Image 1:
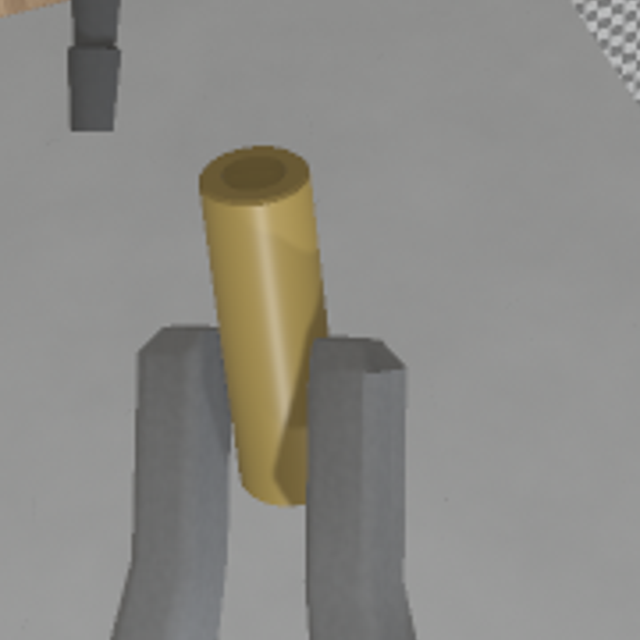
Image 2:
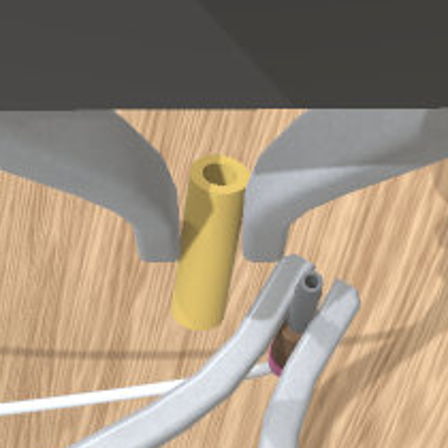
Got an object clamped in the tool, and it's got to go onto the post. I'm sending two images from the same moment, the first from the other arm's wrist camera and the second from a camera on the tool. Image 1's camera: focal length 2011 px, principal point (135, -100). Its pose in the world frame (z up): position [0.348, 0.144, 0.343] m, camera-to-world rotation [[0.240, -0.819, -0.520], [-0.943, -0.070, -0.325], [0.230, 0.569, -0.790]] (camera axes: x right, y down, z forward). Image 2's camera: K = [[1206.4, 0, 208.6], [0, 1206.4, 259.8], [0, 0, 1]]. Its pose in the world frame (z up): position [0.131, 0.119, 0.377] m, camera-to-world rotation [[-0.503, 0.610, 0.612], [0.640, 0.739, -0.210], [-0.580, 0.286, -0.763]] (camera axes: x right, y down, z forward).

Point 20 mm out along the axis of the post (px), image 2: (322, 246)
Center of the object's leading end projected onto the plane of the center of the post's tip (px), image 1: (254, 133)
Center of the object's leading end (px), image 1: (253, 172)
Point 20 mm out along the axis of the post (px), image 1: (83, 375)
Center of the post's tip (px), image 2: (311, 281)
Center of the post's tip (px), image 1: (91, 131)
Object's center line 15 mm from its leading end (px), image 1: (274, 336)
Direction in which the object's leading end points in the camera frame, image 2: [-0.12, 0.72, 0.68]
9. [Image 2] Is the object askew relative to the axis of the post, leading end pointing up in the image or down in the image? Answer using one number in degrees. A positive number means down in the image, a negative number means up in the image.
30.6
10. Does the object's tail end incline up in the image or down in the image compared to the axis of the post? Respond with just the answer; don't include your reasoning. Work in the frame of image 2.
Up
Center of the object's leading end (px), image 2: (197, 312)
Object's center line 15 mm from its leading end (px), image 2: (208, 242)
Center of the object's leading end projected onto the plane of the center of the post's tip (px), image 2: (198, 316)
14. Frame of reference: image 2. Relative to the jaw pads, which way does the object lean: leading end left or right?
Left
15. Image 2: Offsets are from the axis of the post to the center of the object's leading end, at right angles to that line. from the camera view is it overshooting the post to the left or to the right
to the left
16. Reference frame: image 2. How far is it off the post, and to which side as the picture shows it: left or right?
18.3 mm to the left
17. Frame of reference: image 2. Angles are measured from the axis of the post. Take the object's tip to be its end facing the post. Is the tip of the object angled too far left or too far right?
Too far left
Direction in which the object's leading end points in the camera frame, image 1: [-0.13, -0.91, -0.38]
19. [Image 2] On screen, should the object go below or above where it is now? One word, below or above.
above
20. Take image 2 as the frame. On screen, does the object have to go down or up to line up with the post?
Up
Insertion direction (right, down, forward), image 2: [0.00, 0.27, 0.96]
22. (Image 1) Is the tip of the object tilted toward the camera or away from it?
toward
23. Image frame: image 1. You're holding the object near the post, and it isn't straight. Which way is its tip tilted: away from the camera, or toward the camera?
toward
